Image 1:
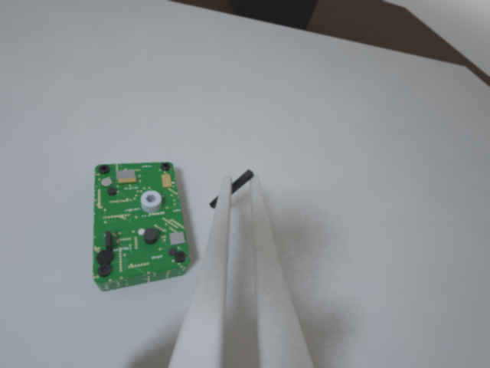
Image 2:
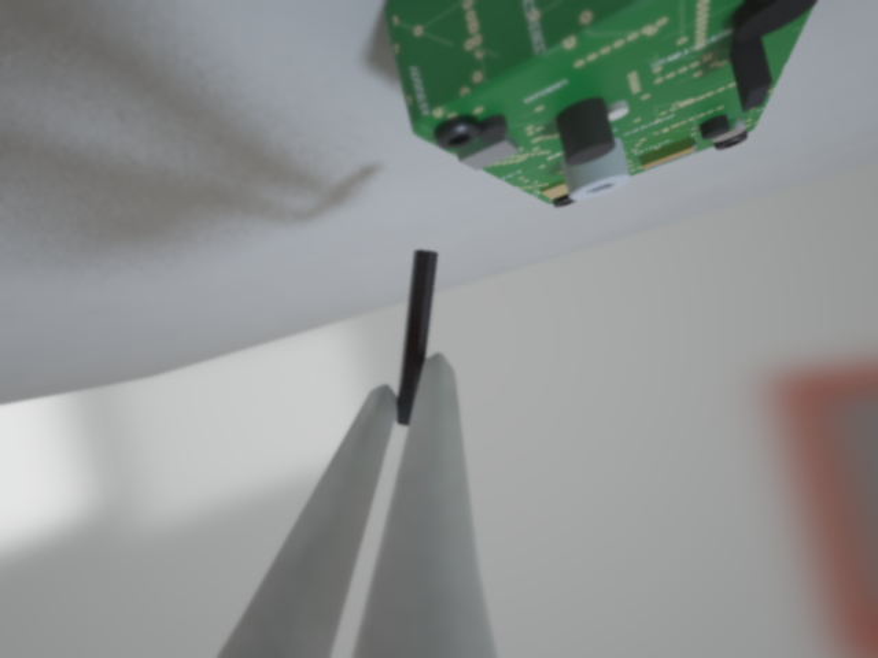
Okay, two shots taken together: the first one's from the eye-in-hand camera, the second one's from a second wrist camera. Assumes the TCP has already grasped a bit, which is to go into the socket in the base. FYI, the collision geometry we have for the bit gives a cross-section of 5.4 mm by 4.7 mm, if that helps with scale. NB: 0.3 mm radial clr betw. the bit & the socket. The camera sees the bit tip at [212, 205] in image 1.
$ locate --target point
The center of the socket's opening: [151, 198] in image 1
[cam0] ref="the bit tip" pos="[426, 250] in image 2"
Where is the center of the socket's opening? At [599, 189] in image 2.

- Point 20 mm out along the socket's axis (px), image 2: [624, 289]
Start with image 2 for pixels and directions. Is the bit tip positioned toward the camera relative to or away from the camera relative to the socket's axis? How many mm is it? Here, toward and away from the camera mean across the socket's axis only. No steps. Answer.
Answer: 0 mm
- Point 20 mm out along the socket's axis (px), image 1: [150, 177]
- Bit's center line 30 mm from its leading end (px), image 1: [241, 180]
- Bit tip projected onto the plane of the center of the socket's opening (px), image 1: [212, 206]
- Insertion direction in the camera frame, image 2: [-0.24, -0.97, -0.01]
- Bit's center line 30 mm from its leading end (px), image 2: [410, 388]
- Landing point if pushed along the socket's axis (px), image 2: [423, 242]
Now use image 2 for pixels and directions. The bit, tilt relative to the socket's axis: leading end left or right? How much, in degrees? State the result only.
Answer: Right, 21.5 degrees
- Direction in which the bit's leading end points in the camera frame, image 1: [-0.61, 0.48, 0.63]
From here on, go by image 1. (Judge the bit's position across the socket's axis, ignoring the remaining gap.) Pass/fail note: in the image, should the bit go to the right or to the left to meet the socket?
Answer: To the left
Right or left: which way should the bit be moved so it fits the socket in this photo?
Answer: left
